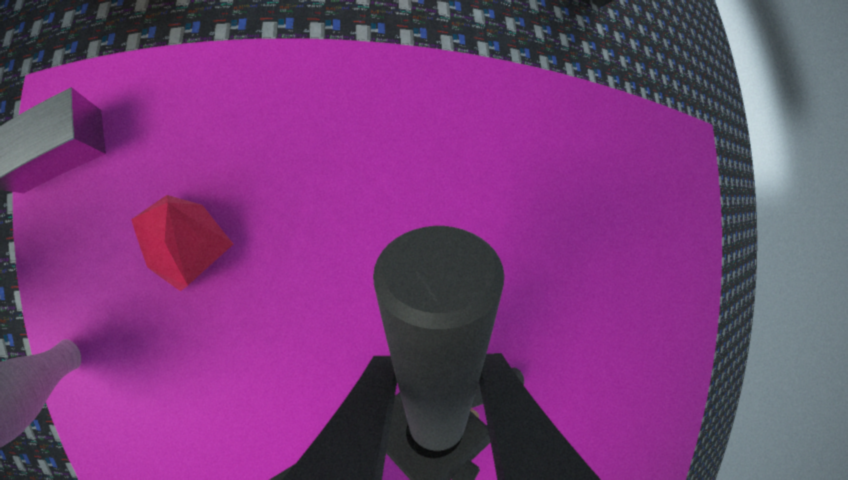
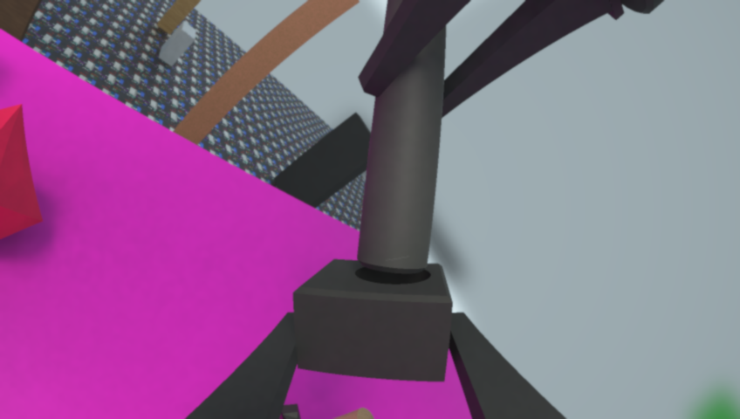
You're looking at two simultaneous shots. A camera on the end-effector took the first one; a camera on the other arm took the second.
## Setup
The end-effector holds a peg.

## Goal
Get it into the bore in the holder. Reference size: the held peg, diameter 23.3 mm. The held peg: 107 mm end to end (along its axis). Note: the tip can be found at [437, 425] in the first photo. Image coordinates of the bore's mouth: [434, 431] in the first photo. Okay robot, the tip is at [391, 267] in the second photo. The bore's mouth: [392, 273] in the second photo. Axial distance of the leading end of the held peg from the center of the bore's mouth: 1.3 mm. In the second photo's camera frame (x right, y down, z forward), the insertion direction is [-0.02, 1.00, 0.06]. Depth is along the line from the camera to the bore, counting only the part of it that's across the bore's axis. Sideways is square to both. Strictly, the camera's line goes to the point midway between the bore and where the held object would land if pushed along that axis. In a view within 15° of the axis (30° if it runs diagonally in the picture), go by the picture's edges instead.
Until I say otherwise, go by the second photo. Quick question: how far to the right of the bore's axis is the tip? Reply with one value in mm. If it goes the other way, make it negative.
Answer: -0.5
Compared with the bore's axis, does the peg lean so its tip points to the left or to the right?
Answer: Left
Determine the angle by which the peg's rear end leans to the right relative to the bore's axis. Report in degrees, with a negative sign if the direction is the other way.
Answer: 5.0
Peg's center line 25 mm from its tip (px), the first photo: [437, 408]
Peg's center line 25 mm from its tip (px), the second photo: [399, 191]
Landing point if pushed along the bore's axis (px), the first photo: [437, 426]
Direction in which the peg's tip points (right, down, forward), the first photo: [0.01, 0.69, 0.72]
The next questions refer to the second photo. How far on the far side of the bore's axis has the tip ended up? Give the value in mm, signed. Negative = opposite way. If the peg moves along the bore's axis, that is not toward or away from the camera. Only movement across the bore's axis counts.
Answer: 2.6
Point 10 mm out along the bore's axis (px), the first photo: [431, 425]
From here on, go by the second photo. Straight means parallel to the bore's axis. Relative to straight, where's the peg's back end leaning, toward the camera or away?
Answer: It's leaning away from the camera.
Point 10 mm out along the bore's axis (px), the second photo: [393, 242]
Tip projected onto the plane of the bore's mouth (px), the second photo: [391, 271]
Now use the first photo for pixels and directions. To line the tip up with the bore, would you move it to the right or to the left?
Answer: Left
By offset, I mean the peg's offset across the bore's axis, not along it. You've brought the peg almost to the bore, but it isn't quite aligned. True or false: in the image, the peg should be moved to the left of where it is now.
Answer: True
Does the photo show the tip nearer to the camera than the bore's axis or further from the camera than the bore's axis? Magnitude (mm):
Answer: 1.5 mm further
